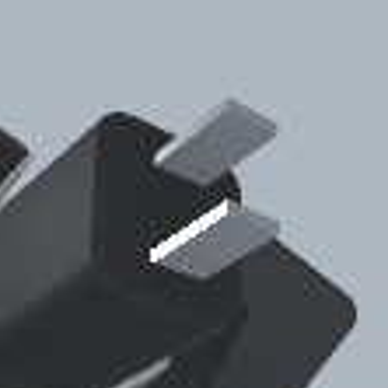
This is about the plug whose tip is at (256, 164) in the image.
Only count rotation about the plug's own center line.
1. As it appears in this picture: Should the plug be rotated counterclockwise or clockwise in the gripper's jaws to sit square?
Clockwise
